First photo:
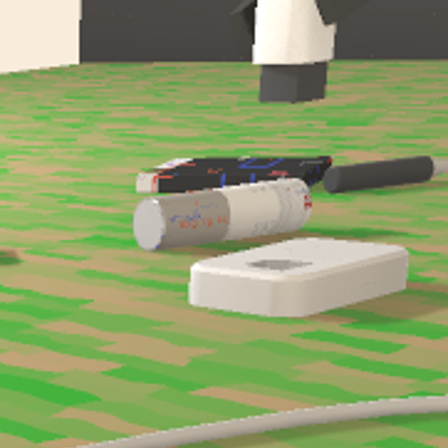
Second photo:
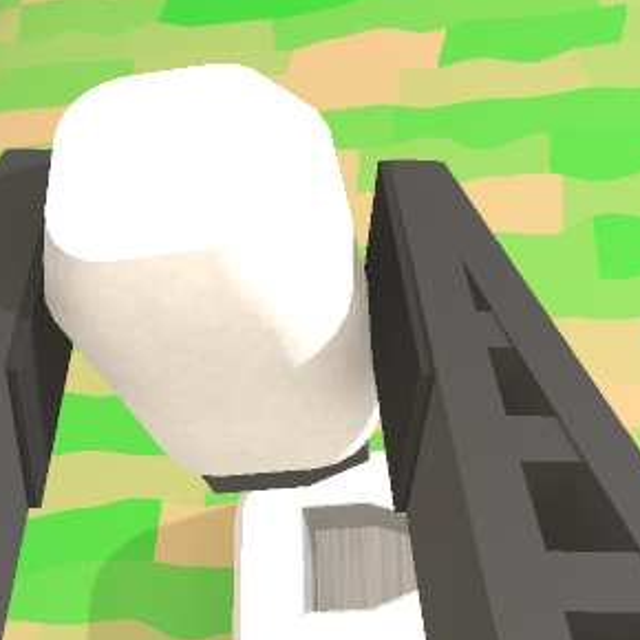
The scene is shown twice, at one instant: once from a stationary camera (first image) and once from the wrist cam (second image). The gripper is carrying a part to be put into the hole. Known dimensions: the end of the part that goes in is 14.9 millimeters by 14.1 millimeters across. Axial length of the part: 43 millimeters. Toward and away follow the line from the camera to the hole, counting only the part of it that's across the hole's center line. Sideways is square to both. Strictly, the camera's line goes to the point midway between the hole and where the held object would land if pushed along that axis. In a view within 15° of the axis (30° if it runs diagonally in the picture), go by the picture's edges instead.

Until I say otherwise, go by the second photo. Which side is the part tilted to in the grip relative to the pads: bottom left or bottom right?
Right
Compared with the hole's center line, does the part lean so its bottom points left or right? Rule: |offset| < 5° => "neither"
neither
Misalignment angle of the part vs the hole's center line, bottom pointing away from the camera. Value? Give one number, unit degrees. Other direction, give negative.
0.2
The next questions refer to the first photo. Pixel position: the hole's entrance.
(276, 264)
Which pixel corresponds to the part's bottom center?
(289, 100)
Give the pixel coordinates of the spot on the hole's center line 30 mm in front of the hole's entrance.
(283, 169)
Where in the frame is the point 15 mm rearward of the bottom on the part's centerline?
(293, 49)
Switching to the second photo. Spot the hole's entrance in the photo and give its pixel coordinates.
(358, 555)
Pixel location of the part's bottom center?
(291, 419)
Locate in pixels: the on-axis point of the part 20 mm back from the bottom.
(245, 326)
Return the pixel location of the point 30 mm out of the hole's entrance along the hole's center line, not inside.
(324, 486)
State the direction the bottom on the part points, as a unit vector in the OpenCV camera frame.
[0.20, 0.50, 0.85]
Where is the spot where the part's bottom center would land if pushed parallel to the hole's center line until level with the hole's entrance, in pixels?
(358, 556)
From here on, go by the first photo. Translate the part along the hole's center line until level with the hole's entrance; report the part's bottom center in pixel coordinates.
(277, 264)
